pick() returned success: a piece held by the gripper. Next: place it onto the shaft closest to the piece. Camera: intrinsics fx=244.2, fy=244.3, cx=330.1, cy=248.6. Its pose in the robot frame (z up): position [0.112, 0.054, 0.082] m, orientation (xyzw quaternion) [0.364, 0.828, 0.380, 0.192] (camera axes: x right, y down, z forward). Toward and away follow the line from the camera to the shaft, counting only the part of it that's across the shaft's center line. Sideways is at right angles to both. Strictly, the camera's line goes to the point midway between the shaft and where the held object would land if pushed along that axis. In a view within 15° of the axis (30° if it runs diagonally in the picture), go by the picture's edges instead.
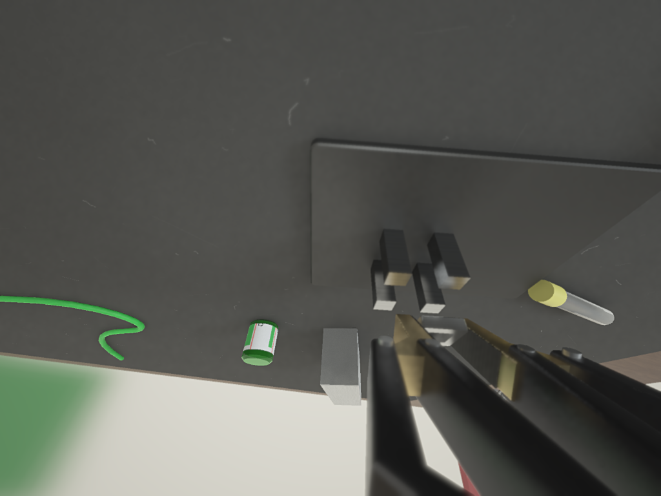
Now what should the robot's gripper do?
Shift the piece 0.9 mm right. Then guide it straight on.
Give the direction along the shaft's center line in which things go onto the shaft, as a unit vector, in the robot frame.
[0.00, 0.00, -1.00]
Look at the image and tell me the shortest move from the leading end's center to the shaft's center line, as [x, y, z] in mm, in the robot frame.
[-0.6, 0.8, 0.0]
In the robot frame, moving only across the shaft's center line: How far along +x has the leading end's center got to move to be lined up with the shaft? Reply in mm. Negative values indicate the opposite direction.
-0.6
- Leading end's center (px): (434, 325)
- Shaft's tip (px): (432, 308)
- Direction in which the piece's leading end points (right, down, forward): [0.04, -0.77, 0.64]
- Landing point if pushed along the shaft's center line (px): (430, 308)
